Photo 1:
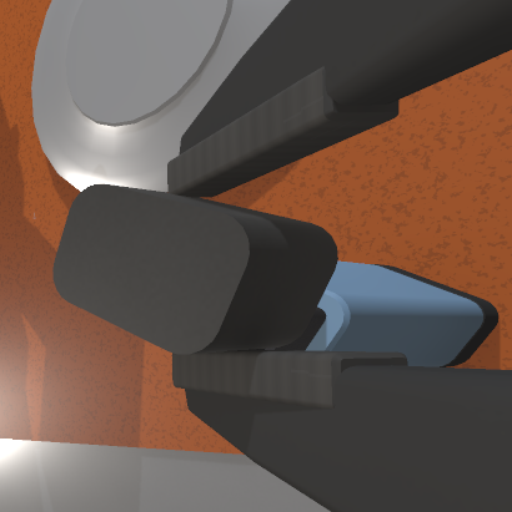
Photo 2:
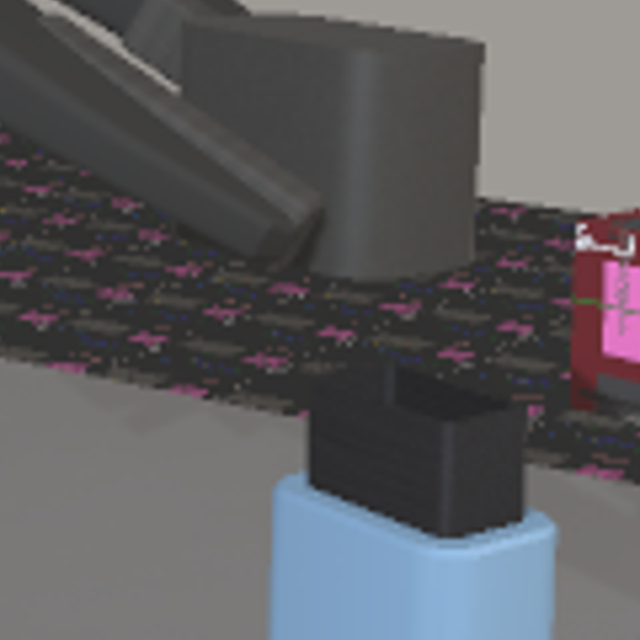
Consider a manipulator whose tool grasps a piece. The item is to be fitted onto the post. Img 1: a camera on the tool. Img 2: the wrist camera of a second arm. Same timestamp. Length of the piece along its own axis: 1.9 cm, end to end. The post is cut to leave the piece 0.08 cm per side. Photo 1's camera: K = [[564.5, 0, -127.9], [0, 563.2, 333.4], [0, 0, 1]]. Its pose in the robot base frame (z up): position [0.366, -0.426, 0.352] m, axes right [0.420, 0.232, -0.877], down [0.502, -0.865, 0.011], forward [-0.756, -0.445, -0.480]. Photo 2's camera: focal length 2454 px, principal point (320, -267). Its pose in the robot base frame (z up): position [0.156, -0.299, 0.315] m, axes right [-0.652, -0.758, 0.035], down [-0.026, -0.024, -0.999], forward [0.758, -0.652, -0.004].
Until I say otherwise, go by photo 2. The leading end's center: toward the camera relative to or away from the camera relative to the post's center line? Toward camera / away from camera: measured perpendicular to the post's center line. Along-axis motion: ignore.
toward
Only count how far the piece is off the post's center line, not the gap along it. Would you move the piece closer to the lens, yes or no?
No
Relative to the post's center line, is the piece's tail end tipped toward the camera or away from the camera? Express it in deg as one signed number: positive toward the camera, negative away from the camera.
-1
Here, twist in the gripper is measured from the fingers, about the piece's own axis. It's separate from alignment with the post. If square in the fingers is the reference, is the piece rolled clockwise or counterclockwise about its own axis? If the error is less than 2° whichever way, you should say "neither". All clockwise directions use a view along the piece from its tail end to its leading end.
clockwise
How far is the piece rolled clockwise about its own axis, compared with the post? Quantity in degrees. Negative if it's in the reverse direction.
-6
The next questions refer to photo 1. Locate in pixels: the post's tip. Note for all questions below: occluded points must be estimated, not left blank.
(222, 311)
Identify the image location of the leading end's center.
(223, 267)
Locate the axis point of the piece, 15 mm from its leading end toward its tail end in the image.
(156, 264)
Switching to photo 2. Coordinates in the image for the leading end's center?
(319, 248)
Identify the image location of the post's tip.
(416, 391)
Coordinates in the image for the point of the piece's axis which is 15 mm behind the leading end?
(328, 80)
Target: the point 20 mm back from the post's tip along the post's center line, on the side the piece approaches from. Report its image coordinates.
(424, 170)
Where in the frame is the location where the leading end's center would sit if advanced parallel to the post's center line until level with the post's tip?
(314, 397)
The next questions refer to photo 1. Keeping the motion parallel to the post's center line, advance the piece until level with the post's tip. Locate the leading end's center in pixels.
(272, 270)
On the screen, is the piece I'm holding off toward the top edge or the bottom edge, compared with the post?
top
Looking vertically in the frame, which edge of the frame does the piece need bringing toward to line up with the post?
The bottom edge
